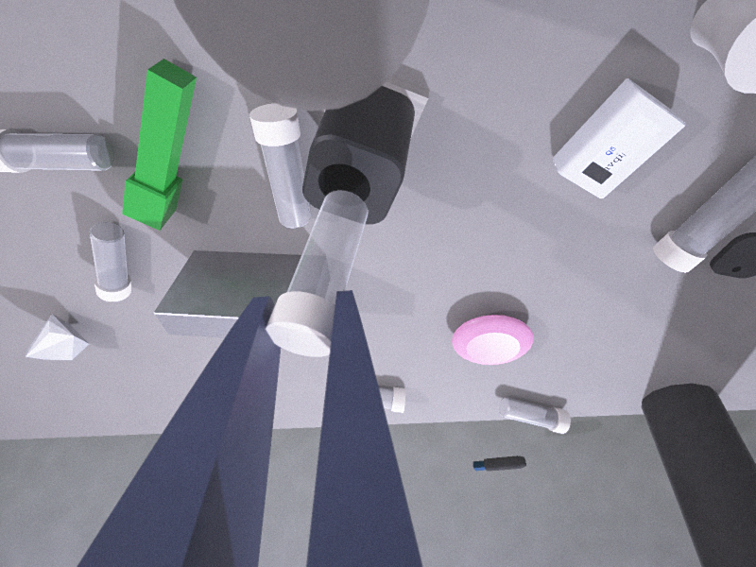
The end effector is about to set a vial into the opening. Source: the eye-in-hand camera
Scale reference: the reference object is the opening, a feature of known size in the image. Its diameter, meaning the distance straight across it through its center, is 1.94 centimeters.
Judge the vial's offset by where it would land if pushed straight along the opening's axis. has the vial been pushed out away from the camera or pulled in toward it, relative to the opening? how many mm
pulled in toward the camera, 1.8 mm
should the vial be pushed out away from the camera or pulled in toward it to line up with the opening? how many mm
pushed out away from the camera, 1.8 mm
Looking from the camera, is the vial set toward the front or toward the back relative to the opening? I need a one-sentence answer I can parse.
It is set toward the front.
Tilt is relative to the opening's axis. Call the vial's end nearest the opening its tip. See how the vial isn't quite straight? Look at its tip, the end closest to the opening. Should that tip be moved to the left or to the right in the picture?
Left
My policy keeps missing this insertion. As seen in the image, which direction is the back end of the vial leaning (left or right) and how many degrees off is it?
Left, 2.6 degrees
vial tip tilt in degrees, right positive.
2.6
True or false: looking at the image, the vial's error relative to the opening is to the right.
True
